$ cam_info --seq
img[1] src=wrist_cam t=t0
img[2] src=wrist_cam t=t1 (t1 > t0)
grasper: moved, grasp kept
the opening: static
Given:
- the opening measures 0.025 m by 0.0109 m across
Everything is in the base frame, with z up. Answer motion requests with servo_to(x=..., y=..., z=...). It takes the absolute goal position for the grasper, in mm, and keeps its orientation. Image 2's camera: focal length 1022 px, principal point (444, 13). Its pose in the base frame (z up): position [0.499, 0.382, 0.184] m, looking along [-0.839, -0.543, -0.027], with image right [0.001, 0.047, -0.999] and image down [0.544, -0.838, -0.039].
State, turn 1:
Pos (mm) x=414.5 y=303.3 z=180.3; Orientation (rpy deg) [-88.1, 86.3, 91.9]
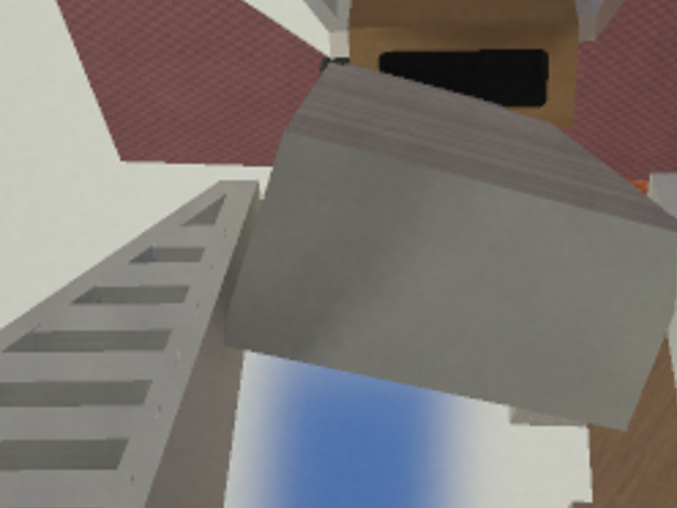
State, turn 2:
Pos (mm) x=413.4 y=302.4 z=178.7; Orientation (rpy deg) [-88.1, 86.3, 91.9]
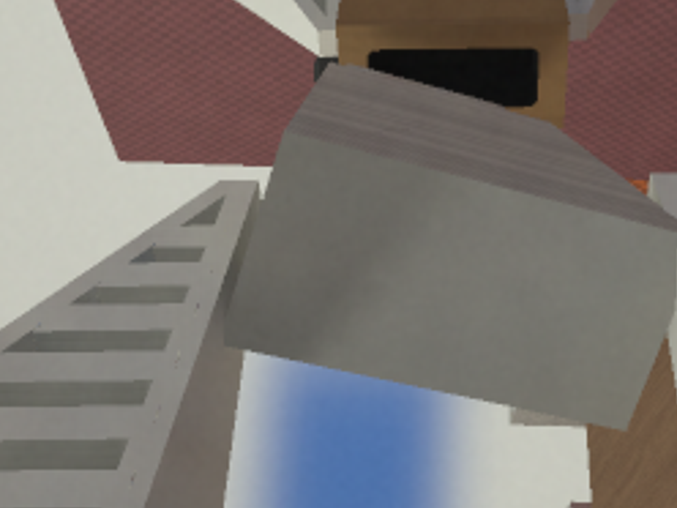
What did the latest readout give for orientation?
[-88.1, 86.3, 91.9]
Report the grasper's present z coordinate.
178.7 mm
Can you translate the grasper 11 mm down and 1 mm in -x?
servo_to(x=412.4, y=302.4, z=167.7)
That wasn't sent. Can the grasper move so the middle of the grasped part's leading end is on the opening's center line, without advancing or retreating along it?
servo_to(x=413.4, y=303.1, z=173.2)
